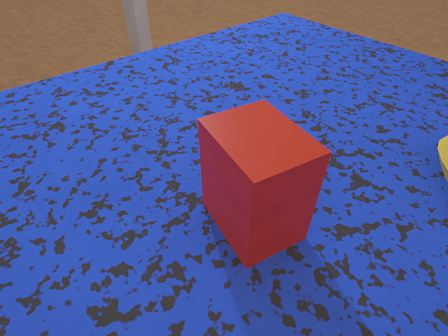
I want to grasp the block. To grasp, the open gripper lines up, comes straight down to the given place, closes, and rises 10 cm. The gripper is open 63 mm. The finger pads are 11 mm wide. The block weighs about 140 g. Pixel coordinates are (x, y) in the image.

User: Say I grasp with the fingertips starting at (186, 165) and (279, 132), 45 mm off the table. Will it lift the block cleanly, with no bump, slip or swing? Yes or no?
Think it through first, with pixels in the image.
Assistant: Way in: clear.
The fingers overlap it by 22 mm from their tips.
Width at the pads: 41 mm
Once gripped, the pads press on it head-on.
Weight: about 140 g
Center of mass: (255, 182), 20 mm horizontally from the middle of where it's gripped
The pads can hold that.
Answer: Yes
